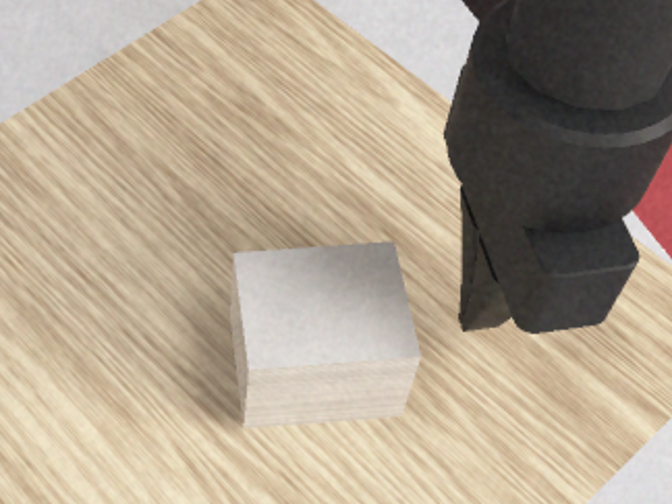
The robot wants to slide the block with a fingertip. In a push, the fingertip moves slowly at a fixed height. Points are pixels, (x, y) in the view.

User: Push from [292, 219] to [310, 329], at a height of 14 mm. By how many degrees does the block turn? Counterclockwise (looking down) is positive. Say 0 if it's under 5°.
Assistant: 0
